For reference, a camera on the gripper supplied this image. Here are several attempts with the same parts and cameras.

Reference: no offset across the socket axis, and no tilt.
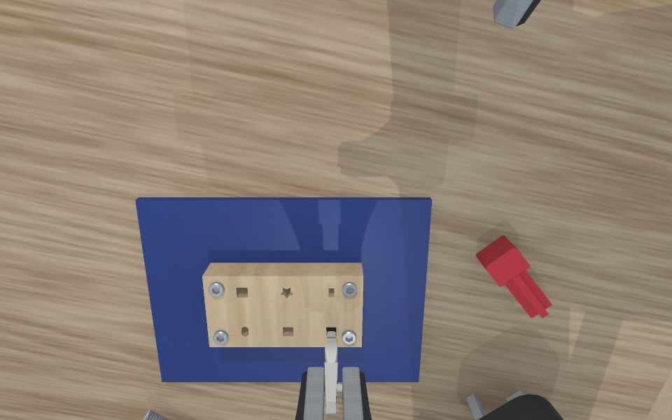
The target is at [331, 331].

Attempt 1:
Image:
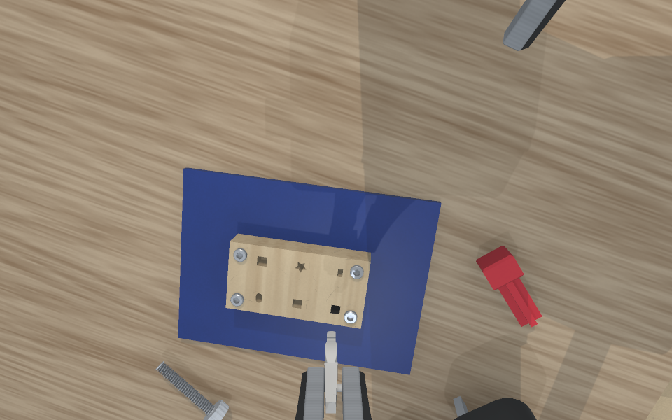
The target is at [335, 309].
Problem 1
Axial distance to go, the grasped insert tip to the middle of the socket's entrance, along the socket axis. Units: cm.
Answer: 2.09 cm

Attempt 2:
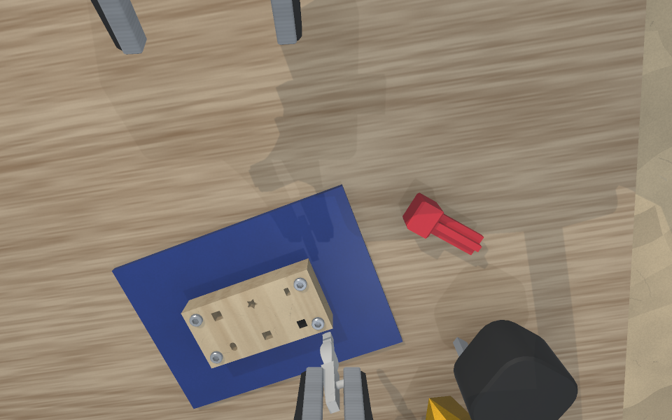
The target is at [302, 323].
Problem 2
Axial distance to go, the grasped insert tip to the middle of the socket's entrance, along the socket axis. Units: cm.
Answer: 2.55 cm

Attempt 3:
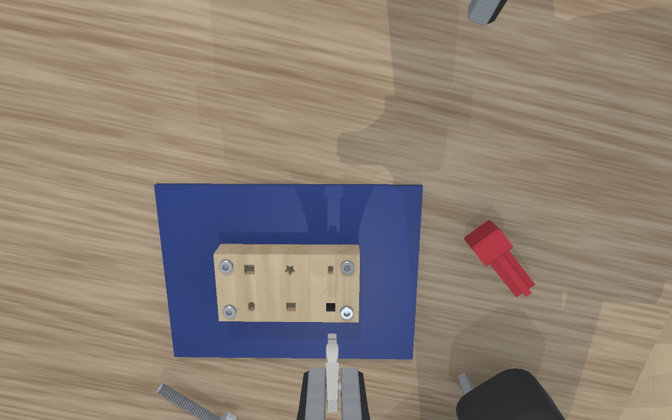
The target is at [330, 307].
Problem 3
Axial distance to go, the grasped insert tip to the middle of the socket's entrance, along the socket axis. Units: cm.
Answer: 1.84 cm

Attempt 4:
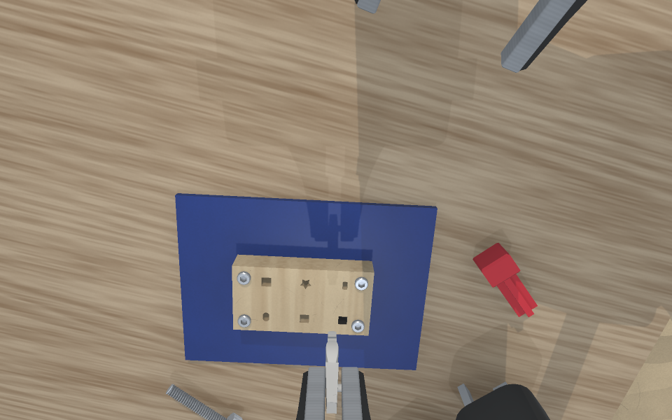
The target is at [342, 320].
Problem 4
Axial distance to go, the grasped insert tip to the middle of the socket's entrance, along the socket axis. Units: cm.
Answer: 2.31 cm

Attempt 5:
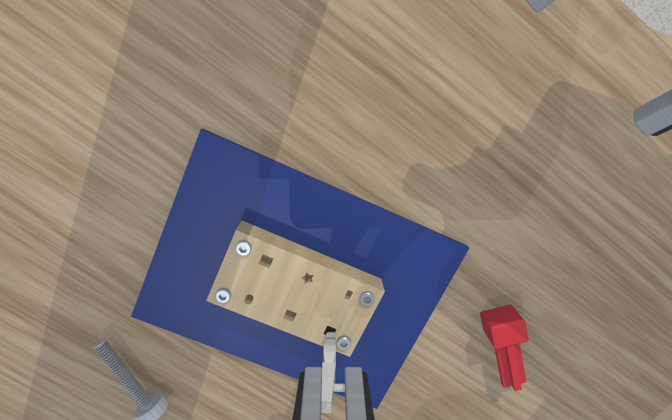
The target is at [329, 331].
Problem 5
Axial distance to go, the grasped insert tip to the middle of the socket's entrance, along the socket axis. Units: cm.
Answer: 0.02 cm

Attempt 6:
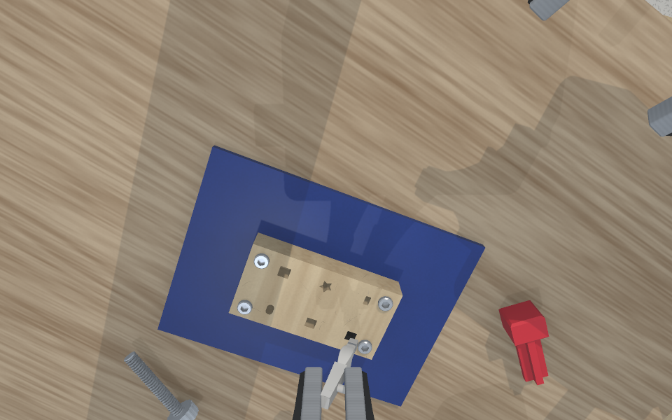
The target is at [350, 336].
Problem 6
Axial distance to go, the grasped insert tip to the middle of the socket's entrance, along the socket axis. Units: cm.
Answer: 0.40 cm

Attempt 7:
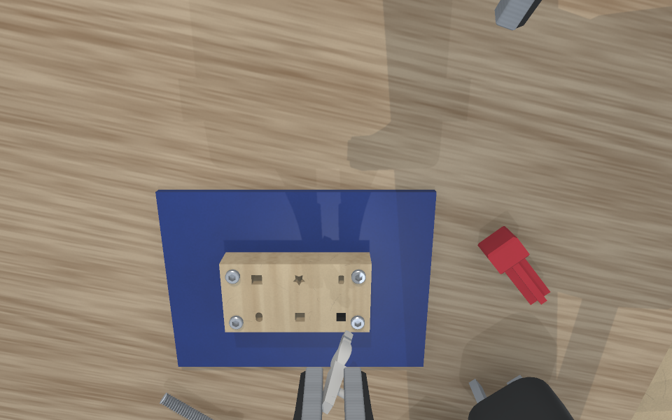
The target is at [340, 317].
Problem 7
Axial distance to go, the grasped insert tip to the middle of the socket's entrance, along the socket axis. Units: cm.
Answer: 1.21 cm
